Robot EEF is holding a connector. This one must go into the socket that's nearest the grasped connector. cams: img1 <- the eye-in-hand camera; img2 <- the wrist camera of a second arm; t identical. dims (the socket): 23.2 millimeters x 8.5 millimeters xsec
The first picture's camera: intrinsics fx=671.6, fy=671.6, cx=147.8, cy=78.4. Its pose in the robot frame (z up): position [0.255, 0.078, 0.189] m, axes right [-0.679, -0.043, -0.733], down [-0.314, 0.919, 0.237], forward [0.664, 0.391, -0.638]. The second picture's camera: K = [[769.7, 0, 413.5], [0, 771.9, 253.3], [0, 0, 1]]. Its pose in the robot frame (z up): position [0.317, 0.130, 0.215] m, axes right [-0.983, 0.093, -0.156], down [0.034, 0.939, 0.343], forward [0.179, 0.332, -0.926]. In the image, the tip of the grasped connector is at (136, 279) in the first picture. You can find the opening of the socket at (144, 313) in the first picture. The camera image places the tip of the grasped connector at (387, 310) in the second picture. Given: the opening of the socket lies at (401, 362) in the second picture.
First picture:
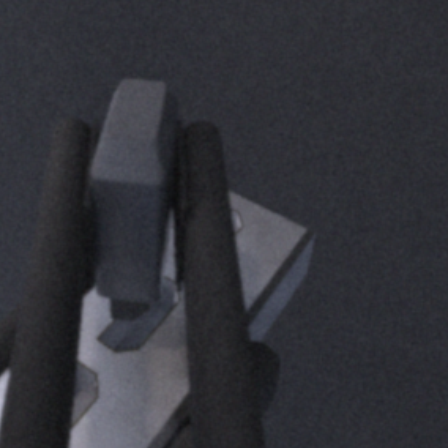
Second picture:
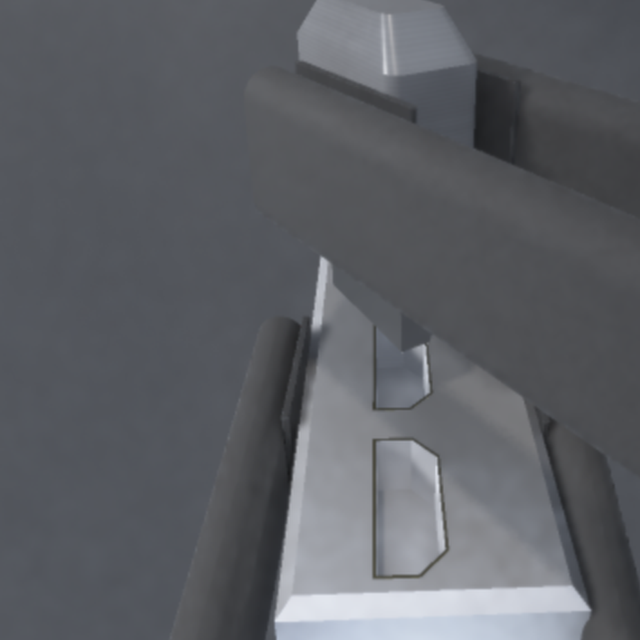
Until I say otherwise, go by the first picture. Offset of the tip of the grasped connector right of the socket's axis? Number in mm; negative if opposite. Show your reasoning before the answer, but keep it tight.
Tip at (136, 279), socket at (144, 313)
Gap along the axis ≈ 10.5 mm
Pushed straight in, it lands at (136, 309)
Its miss has a component of 8.2 px left
Scale that way ≈ 4.27 px/mm
Offset = 8.2 / 4.27 = 1.9 mm
=> -1.9
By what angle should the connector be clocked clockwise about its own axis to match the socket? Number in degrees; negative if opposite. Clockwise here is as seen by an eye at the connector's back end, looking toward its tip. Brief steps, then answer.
Across its tip, its midline runs from (119, 277) to (154, 281)
Matched to the socket, that would run from (122, 271) to (151, 288)
So it's rolled about 29° counterclockwise
=> 29
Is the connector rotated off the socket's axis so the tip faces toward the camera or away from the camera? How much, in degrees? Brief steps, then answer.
If it were straight, the connector would be seen about 40° from end-on
It's seen about 40° from end-on
Its back end leans 40 - 40 = 0°
=> 0°
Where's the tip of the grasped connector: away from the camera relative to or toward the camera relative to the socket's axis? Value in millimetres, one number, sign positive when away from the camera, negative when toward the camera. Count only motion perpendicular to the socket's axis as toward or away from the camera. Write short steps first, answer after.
The first picture: tip at (136, 279), socket at (144, 313)
The second picture: tip at (387, 310), socket at (401, 362)
Let g be the gap along the axis, d the offset away from the first picture's camera, and s the offset to the right in the first picture
s ≈ -1.9 mm
In the first picture it looks 7.3 mm out along the axis: 0.6 g + 0.8 d + 0.01 s = 7.3
In the second picture it looks -2.3 mm across the axis (right is positive): -0.61 d + 0.79 s = -2.3
Solving: g = 10.5 mm, d = 1.3 mm
=> 1.3
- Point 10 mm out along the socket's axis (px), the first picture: (145, 285)
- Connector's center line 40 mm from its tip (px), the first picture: (137, 141)
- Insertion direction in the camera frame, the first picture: [-0.02, 0.83, 0.55]
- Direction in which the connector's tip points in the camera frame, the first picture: [-0.01, 0.83, 0.55]
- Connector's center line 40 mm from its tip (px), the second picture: (381, 60)
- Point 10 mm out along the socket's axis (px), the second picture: (401, 312)
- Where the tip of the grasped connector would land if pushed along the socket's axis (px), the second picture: (387, 363)
